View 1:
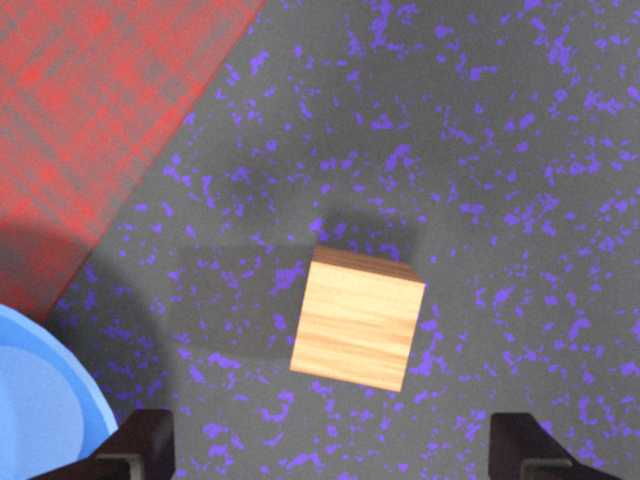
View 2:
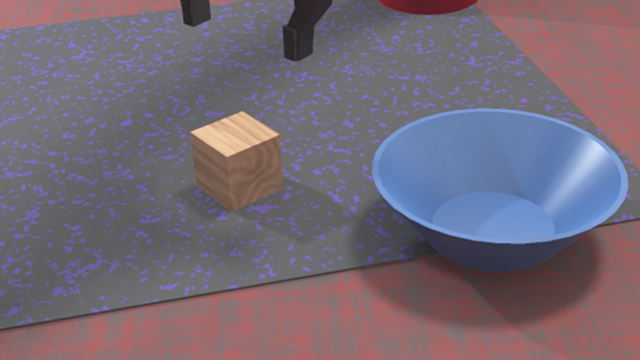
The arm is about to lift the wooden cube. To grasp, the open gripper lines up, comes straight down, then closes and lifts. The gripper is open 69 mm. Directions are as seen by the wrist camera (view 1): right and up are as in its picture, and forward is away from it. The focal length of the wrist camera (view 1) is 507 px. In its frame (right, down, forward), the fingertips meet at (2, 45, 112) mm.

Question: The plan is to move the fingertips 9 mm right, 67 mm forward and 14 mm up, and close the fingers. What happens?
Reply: It's held firmly, and lifts cleanly.

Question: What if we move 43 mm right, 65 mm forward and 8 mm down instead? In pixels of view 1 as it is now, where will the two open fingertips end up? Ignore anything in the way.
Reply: (350, 391) and (548, 392)

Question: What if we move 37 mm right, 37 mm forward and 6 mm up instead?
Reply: (335, 371) and (571, 373)
